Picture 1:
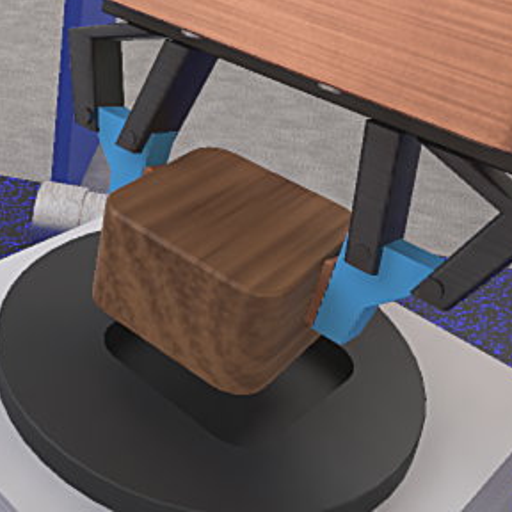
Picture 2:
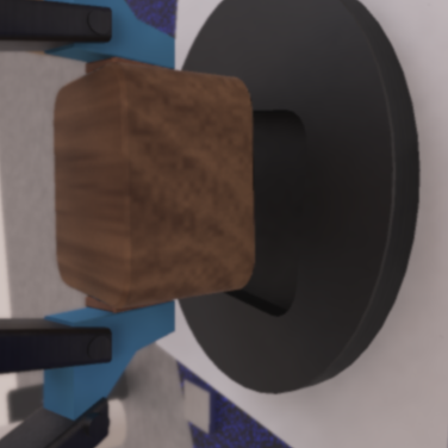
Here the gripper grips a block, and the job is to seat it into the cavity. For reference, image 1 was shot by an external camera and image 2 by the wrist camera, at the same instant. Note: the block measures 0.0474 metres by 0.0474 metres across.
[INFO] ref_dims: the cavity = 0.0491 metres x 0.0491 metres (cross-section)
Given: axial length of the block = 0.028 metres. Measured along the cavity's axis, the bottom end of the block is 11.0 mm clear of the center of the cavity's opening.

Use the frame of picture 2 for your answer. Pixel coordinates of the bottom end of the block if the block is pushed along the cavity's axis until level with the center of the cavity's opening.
(242, 184)
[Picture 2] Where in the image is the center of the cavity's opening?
(244, 205)
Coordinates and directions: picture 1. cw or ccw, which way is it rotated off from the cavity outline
ccw
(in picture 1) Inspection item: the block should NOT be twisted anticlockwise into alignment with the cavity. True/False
True
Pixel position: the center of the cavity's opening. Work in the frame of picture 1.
(228, 349)
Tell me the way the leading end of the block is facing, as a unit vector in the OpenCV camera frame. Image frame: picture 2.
[0.75, -0.02, 0.67]
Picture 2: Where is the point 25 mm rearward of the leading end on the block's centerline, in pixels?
(97, 185)
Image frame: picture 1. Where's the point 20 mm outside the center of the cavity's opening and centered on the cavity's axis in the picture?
(240, 283)
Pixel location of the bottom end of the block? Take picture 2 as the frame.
(203, 183)
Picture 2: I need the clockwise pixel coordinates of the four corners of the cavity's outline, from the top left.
(205, 111), (310, 109), (293, 326), (194, 278)
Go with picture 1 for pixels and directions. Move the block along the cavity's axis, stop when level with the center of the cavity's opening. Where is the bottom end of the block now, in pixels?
(207, 340)
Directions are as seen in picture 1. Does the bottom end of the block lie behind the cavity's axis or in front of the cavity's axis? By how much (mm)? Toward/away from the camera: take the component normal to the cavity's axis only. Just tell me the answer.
Behind, 1.5 mm
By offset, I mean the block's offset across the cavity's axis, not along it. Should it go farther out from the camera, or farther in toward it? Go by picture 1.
Farther in toward the camera, 1.5 mm.
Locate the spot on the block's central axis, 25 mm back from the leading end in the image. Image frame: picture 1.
(233, 219)
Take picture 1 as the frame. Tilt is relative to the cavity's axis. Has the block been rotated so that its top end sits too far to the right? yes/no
yes
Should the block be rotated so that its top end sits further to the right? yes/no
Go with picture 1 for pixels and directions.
no
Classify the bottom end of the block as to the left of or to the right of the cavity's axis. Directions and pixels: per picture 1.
Left
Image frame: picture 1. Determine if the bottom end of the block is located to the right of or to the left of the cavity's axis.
Left
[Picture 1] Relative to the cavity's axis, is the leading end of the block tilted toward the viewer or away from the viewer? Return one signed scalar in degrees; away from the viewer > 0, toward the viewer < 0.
1
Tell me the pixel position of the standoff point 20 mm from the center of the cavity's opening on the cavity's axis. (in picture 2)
(170, 205)
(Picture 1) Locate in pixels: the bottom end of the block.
(213, 304)
